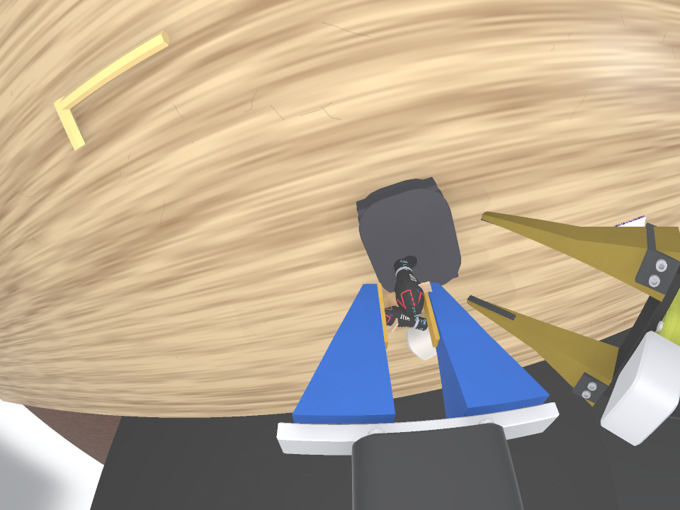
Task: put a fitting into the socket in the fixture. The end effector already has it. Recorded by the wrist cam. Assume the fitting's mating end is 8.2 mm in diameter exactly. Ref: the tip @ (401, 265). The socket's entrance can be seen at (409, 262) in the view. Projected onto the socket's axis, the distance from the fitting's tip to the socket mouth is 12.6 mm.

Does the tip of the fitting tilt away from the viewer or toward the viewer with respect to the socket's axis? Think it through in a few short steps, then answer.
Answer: If it were straight, the fitting would be seen about 38° from end-on
It's seen about 35° from end-on
Its rear end leans 38 - 35 = 3° toward the viewer, so its tip points away from the viewer
Final answer: Away
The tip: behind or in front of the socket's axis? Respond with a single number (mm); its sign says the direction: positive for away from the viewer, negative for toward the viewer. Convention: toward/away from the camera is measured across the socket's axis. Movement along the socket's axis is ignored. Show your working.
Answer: Tip at (401, 265), socket at (409, 262)
Gap along the axis ≈ 12.6 mm
Pushed straight in, it lands at (398, 250)
Its miss has a component of 14.0 px toward the viewer
Scale that way ≈ 1.48 px/mm
Offset = 14.0 / 1.48 = 9.5 mm
Final answer: -9.5
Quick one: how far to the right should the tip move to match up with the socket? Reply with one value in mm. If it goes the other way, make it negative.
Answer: 4.3
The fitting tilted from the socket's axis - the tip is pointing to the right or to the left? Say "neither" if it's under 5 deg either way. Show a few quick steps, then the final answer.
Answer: Tip at (401, 265)
30 mm back along its center line: (411, 303)
If it were straight, that would be at (411, 306)
The difference has a component of 1.1 px to the right
At about 2.3 px/mm, that's 1.1 / 2.3 = 0.5 mm
Its rear end leans asin(0.5 / 30) = 1° that way, so its tip points to the left
Final answer: neither
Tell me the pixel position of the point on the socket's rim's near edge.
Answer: (408, 255)
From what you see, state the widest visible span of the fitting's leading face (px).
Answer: 15 px
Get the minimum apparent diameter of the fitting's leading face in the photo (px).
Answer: 13 px
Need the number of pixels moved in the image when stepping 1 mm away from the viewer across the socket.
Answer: 1.4
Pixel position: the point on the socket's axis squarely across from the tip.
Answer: (413, 276)
